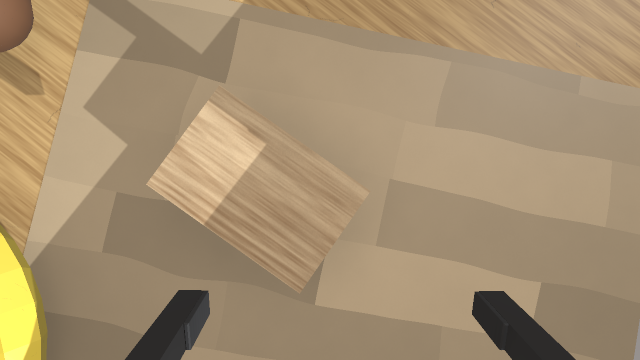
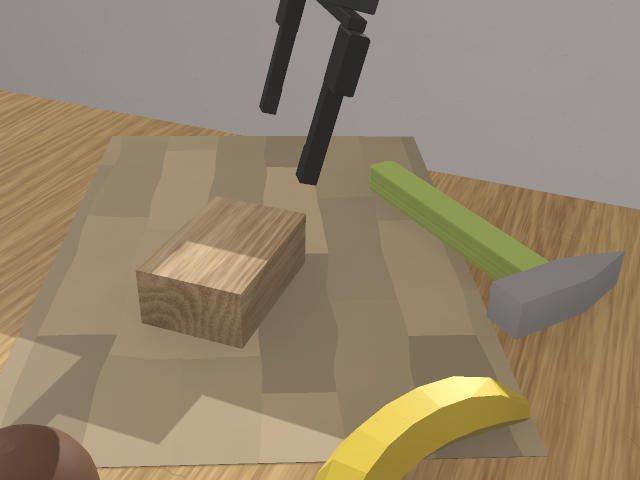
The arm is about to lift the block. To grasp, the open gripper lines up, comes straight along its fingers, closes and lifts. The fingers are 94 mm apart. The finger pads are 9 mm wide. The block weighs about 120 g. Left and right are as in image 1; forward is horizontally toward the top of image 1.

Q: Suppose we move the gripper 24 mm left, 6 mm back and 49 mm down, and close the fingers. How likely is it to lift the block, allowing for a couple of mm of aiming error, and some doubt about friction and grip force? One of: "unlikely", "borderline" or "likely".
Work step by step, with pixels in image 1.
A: Open fingertips: (194, 281) and (378, 281)
Their height above the table: 25 mm
Way in: clear.
The fingers overlap it by 10 mm from their tips.
They meet a corner or a slope.
That's too steep for friction to hold.
Answer: unlikely

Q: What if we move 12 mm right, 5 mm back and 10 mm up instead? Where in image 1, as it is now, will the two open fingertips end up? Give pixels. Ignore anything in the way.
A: (237, 328) and (526, 329)

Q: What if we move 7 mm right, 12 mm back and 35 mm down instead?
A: (250, 302) and (450, 302)

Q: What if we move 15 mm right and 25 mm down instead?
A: (263, 282) and (477, 283)
